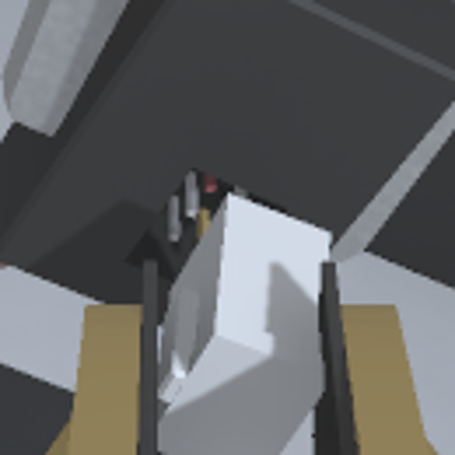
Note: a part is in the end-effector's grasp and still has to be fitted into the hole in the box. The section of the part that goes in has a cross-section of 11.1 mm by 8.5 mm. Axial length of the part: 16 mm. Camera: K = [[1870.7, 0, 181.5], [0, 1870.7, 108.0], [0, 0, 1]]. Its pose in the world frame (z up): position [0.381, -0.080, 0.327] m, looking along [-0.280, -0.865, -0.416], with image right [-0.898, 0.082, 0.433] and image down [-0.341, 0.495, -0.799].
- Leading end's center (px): (249, 259)
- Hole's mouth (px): (205, 235)
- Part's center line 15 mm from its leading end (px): (237, 399)
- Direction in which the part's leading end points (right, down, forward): [0.08, -0.60, 0.80]
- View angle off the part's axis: 42°
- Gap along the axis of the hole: 9.1 mm
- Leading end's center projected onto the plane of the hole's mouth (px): (243, 184)
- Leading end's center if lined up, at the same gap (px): (208, 311)

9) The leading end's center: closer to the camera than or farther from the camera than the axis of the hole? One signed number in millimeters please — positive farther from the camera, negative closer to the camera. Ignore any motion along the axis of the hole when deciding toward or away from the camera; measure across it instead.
-5.3

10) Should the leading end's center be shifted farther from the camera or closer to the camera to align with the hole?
Farther

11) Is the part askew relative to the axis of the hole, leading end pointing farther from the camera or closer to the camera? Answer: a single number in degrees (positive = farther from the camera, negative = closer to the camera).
1

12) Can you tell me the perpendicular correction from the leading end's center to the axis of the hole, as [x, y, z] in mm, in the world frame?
[0.4, -0.9, -6.2]

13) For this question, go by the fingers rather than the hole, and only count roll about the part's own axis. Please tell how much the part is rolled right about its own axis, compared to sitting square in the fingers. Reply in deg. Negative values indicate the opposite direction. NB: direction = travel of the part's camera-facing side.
23

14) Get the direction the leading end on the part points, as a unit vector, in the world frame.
[-0.09, -0.98, 0.18]

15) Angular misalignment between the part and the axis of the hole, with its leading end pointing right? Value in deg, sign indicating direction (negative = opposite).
6

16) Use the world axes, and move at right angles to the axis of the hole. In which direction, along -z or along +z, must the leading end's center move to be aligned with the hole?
-z

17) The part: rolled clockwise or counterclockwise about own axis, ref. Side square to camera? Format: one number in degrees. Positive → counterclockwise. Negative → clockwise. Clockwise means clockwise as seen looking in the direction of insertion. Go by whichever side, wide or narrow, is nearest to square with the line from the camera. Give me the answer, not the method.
-21

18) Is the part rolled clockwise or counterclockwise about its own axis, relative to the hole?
Counterclockwise
